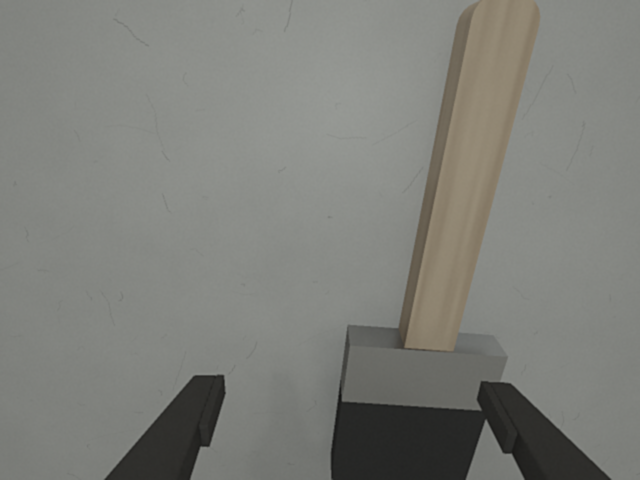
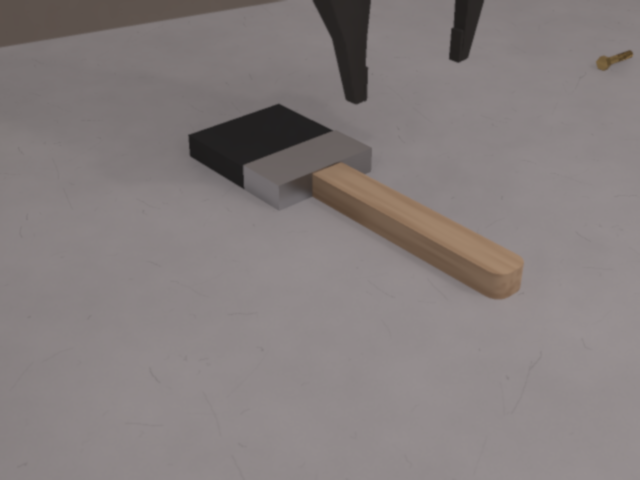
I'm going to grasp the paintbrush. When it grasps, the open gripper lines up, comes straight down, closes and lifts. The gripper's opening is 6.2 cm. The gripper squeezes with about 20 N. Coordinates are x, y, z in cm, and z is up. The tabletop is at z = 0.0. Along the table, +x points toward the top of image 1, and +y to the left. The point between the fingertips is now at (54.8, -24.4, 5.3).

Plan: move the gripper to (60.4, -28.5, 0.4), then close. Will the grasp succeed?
Yes.
